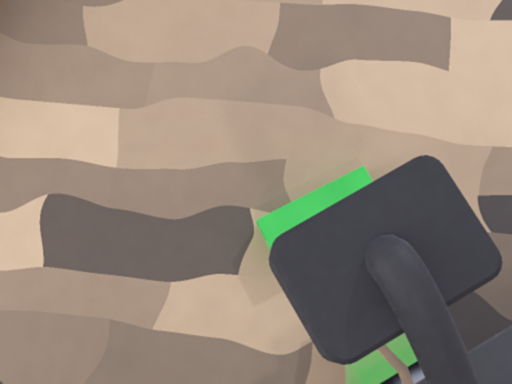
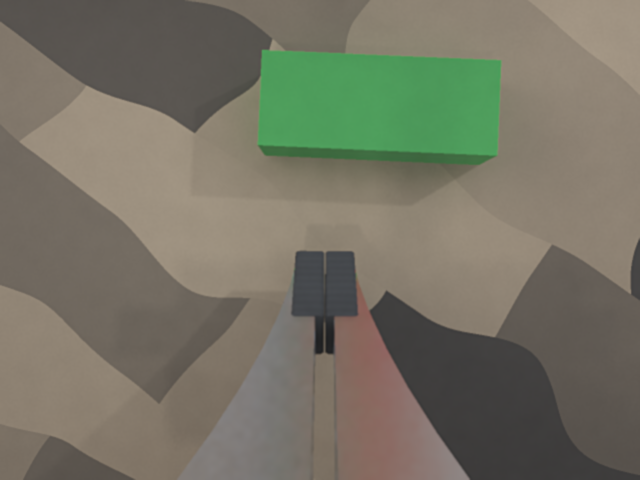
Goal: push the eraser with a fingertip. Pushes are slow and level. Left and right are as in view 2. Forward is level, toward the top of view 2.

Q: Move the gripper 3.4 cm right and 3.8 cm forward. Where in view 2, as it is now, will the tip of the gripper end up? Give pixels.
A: [455, 125]

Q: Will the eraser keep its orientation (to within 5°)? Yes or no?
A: No

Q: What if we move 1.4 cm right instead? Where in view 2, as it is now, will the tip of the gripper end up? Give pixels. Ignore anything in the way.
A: [380, 271]

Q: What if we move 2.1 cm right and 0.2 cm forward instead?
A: [406, 265]
